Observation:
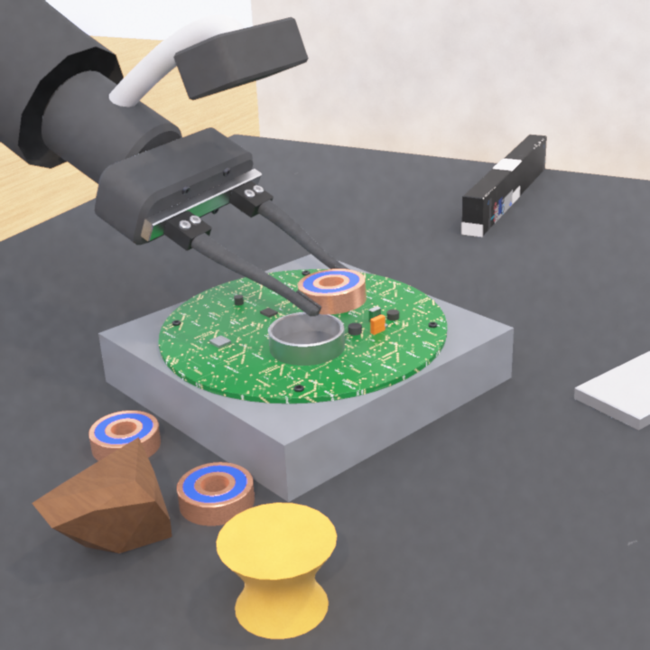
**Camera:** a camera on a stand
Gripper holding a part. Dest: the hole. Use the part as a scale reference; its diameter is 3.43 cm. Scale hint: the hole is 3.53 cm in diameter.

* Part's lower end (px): [333, 300]
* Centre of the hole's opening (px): [306, 327]
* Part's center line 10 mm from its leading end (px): [331, 282]
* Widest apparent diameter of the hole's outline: 68 px
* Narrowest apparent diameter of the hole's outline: 30 px
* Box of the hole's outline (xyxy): [271, 313, 340, 343]
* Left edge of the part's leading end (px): [299, 303]
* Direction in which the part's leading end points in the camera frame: [0.10, 0.90, 0.42]
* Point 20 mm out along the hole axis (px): [304, 292]

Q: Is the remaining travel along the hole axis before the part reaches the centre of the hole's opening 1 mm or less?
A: No
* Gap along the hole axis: 13.0 mm
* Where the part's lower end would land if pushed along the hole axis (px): [334, 323]
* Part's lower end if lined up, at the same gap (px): [304, 305]

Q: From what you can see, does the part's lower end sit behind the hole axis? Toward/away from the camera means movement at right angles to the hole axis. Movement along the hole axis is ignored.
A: Yes

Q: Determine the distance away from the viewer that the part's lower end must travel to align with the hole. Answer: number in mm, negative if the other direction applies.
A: -3.9

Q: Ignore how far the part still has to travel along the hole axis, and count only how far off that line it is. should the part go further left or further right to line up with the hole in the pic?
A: further left

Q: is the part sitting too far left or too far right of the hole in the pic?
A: too far right
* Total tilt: 4 degrees
